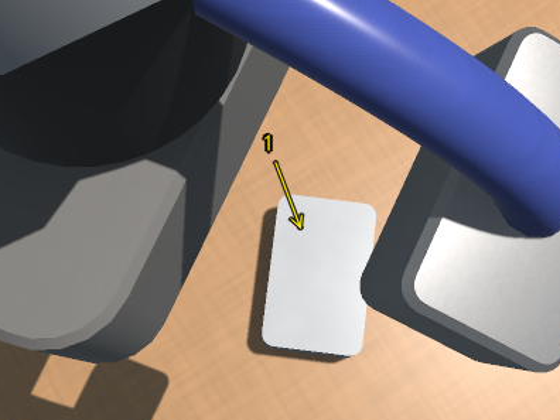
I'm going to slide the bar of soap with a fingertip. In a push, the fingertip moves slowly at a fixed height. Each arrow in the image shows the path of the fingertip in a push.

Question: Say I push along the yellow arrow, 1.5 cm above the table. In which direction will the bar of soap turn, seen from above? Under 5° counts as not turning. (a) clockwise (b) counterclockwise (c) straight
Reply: c
